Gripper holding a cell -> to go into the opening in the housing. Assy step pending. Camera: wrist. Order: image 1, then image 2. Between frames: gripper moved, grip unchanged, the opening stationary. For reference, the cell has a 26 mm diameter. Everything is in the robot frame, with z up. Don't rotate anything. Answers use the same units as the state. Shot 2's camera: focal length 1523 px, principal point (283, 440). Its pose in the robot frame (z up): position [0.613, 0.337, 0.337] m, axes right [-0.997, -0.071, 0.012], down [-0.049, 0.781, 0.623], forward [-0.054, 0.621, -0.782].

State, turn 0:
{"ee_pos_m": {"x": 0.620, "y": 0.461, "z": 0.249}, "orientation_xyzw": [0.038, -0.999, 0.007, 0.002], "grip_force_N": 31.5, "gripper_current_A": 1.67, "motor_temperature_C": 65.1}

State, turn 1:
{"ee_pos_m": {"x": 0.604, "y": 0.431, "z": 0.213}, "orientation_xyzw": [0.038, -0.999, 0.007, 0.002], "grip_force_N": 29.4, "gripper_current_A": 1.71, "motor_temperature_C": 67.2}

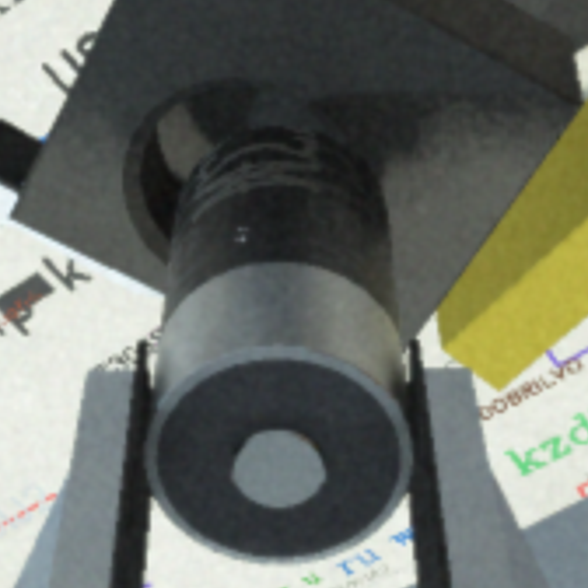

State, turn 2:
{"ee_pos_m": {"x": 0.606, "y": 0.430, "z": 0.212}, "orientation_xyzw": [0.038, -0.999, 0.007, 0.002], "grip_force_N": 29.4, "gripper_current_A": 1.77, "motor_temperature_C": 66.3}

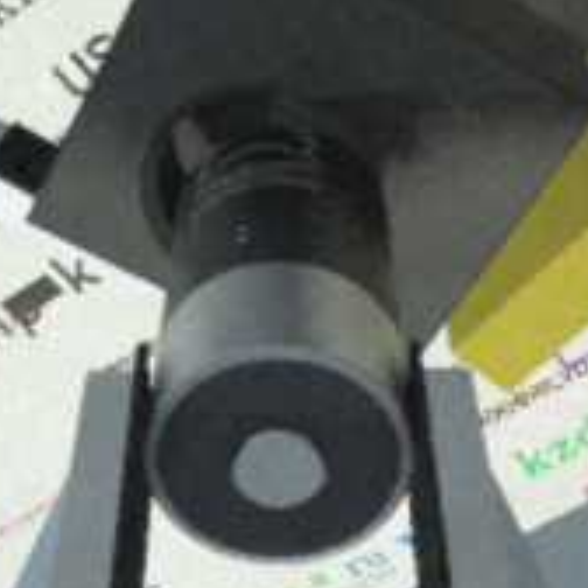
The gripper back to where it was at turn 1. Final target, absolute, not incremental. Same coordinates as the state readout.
{"x": 0.604, "y": 0.431, "z": 0.213}

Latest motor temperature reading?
66.3 C
